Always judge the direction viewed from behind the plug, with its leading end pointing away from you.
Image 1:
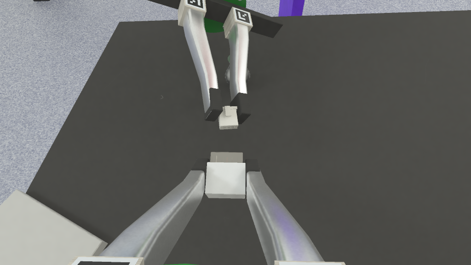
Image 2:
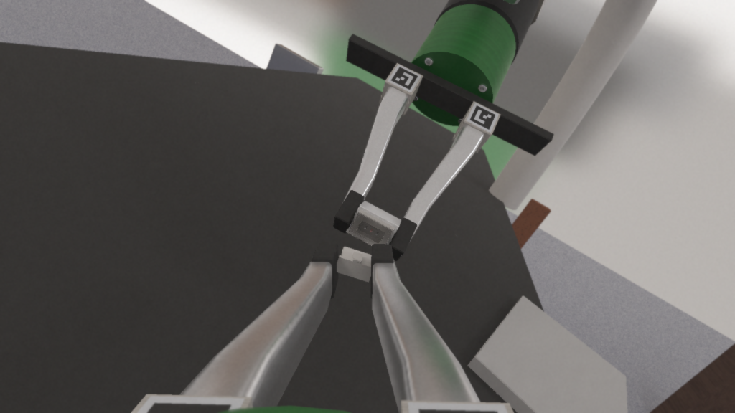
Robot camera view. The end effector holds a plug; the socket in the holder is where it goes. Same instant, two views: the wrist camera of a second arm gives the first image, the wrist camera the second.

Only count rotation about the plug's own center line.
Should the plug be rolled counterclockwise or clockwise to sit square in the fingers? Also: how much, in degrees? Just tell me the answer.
17.6° counterclockwise

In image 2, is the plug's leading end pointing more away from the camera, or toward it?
away
